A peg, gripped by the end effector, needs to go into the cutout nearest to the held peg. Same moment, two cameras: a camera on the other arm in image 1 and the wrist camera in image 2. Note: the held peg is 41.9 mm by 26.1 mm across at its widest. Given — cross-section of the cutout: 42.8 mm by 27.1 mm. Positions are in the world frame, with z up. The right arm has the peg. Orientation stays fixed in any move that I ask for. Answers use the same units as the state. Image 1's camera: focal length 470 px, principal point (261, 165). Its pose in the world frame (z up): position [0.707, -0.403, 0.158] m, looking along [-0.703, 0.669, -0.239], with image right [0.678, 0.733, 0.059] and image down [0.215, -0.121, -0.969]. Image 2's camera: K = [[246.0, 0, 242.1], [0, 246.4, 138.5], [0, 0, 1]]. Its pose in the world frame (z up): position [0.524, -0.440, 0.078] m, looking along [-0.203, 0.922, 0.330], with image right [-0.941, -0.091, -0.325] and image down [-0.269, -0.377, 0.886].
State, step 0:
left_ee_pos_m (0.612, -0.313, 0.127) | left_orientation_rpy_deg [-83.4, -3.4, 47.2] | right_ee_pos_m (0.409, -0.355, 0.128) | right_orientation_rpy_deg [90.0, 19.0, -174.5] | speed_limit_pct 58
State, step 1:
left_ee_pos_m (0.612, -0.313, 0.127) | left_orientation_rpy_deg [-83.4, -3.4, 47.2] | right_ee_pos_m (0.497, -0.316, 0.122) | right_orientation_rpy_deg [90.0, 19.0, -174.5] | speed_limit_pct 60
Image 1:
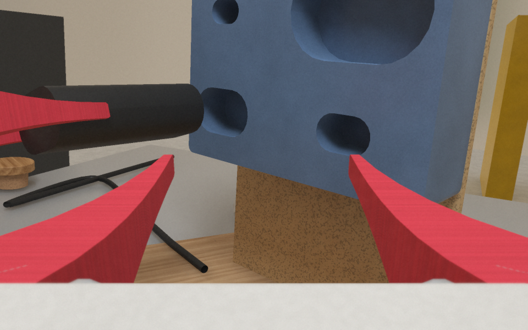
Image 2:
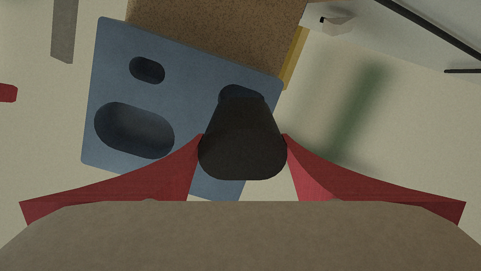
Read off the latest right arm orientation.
[90.0, 19.0, -174.5]
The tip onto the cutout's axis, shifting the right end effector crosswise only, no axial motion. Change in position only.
(0.001, 0.000, -0.002)
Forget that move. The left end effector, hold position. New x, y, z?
(0.612, -0.313, 0.127)
